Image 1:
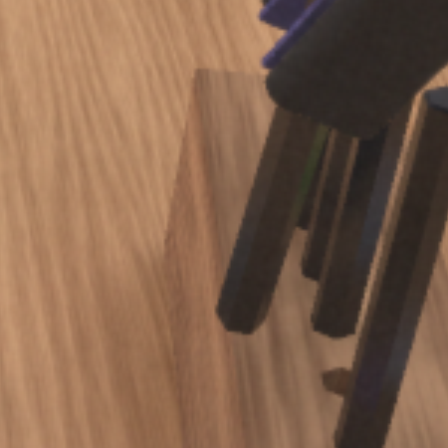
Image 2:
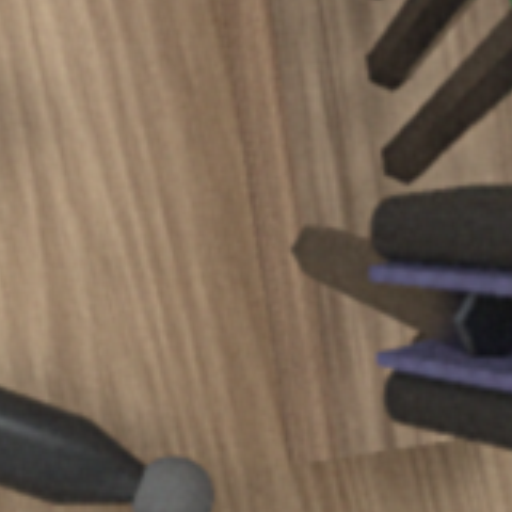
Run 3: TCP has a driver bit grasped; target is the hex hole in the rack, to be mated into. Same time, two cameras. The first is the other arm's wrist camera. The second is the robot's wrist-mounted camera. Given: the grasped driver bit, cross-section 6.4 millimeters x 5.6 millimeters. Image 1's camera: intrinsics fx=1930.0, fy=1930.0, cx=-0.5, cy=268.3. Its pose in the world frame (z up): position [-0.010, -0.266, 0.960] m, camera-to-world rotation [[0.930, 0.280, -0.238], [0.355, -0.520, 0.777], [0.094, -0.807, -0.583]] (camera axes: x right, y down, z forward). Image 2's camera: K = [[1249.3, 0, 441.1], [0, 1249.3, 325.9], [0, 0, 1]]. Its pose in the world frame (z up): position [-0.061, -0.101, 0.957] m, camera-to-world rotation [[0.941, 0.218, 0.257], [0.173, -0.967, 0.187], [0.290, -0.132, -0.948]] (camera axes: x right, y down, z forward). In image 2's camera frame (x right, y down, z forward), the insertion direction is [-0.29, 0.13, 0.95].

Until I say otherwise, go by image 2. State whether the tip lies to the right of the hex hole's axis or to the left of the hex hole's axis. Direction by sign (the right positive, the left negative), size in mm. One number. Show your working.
Tip at [315, 249], hex hole at [418, 254]
Gap along the axis ≈ 8.6 mm
Pushed straight in, it lands at [302, 262]
Its miss has a component of 116.5 px to the left
Scale that way ≈ 7.72 px/mm
Offset = 116.5 / 7.72 = 15.1 mm
Final answer: -15.1
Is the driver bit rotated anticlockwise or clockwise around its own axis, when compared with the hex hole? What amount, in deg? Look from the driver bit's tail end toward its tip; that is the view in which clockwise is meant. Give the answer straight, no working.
23° anticlockwise
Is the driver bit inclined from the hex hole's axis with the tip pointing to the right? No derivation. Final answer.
No
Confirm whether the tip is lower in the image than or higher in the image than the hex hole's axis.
Lower
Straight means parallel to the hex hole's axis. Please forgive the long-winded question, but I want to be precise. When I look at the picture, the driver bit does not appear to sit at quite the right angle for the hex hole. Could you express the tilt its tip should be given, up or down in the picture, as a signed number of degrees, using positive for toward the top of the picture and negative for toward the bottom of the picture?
-16°
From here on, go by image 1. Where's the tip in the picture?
[239, 317]
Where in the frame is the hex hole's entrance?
[344, 382]
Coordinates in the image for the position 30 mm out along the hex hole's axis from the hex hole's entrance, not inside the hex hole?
[393, 191]
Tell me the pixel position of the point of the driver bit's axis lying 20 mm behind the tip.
[270, 218]
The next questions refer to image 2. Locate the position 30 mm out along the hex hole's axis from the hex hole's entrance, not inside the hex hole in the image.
[496, 201]
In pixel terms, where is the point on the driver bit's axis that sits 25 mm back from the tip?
[373, 272]
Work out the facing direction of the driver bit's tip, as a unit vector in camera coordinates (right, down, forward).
[-0.32, -0.15, 0.93]
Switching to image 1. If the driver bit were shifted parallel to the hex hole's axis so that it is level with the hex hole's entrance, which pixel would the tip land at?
[228, 370]
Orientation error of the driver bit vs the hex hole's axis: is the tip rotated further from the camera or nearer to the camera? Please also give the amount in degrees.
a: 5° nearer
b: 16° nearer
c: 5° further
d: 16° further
d
